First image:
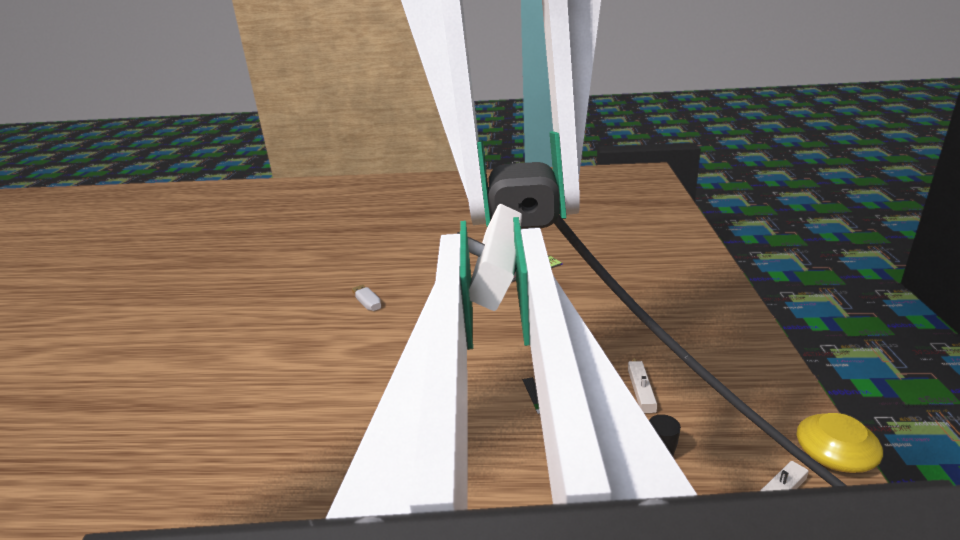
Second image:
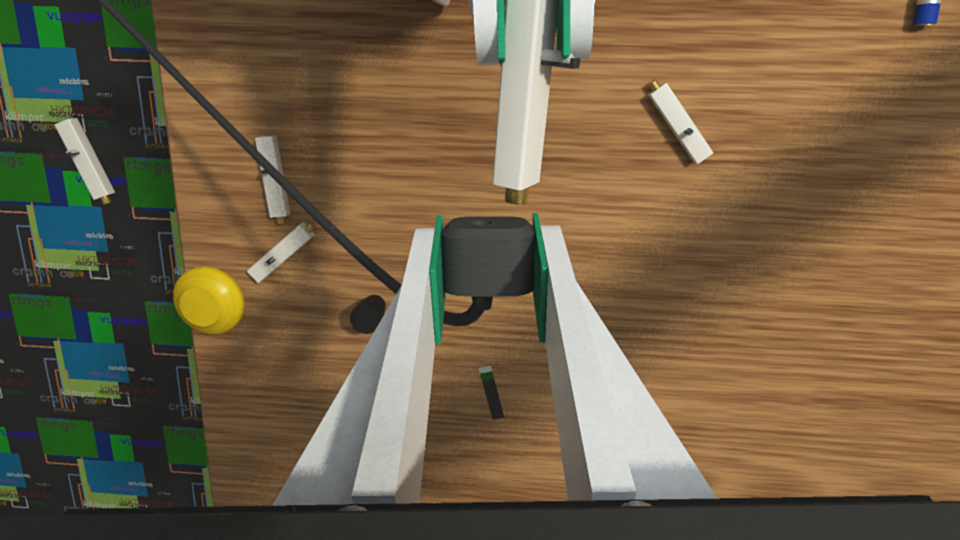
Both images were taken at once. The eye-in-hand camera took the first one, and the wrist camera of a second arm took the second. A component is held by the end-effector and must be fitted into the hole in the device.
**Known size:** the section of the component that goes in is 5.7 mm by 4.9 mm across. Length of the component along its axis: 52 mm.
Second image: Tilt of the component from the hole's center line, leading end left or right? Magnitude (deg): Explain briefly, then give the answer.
Leading end at (514, 201)
30 mm back along its center line: (526, 72)
If it were straight, that would be at (515, 71)
The difference has a component of 10.9 px right
At about 4.43 px/mm, that's 10.9 / 4.43 = 2.5 mm
Its back end leans asin(2.5 / 30) = 5° that way, so its leading end points left
=> left, 5°

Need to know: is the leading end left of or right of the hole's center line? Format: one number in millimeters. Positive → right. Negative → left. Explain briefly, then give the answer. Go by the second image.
Leading end at (514, 201), hole at (481, 222)
Gap along the axis ≈ 4.8 mm
Pushed straight in, it lands at (514, 220)
Its miss has a component of 32.9 px right
Scale that way ≈ 4.09 px/mm
Offset = 32.9 / 4.09 = 8.0 mm
=> 8.0

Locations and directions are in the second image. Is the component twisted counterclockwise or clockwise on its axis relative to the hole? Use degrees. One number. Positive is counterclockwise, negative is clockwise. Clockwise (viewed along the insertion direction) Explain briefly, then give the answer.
Across its leading end, its midline runs from (504, 198) to (524, 203)
Matched to the hole, that would run from (502, 200) to (526, 202)
So it's rolled about 28° clockwise
=> -28

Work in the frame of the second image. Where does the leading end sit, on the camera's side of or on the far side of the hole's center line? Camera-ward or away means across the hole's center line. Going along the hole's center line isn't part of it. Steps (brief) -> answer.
The second image: leading end at (514, 201), hole at (481, 222)
The first image: leading end at (504, 219), hole at (529, 205)
Let g be the gap along the axis, d the offset away from the second image's camera, and s the offset to the right in the second image
s ≈ 8.0 mm
In the second image it looks 5.1 mm out along the axis: 0.98 g + 0.21 d - 0.01 s = 5.1
In the first image it looks 3.0 mm out along the axis: 0.39 g + 0.92 d - 0.08 s = 3.0
Solving: g = 4.9 mm, d = 1.9 mm
=> far side

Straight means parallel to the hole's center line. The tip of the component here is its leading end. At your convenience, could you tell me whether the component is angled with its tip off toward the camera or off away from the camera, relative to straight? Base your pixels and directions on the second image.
Away
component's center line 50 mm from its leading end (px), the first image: (490, 282)
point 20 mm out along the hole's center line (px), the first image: (533, 232)
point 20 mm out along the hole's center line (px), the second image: (480, 138)
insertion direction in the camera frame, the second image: [0.01, 0.96, 0.29]
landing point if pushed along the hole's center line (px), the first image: (504, 212)
